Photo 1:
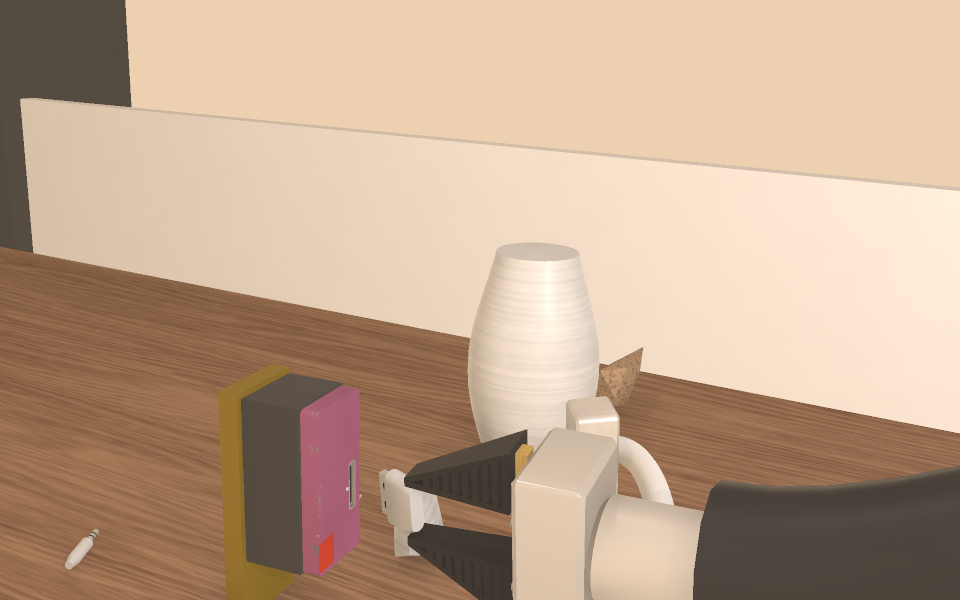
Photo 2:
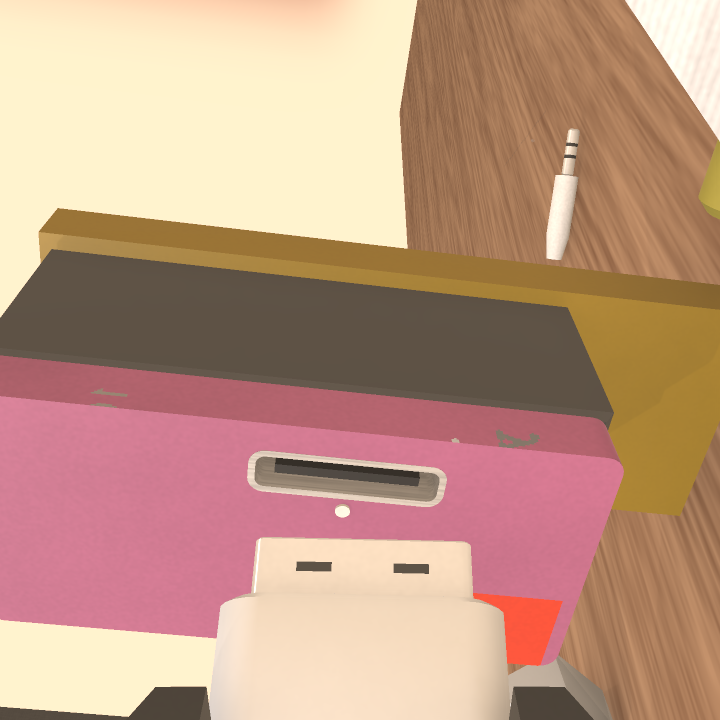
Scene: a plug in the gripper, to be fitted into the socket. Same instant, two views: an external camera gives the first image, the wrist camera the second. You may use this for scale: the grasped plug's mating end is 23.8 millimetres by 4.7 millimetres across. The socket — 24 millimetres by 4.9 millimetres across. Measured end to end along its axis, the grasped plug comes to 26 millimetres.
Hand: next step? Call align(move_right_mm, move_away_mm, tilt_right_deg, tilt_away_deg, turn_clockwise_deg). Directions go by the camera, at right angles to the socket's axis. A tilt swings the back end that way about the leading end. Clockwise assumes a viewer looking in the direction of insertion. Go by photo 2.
align(-2.0, 3.5, 1, -24, 7)
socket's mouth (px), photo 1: (352, 484)
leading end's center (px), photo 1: (384, 490)
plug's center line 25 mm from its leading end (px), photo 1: (416, 509)
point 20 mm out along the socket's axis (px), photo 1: (387, 492)
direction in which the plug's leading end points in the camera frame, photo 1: [-0.68, -0.24, 0.69]
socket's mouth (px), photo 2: (347, 479)
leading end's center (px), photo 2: (363, 546)
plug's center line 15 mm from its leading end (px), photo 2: (359, 684)
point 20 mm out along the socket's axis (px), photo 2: (344, 594)
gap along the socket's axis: 16 mm
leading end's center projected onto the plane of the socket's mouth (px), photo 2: (362, 458)
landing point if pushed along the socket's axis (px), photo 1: (355, 484)
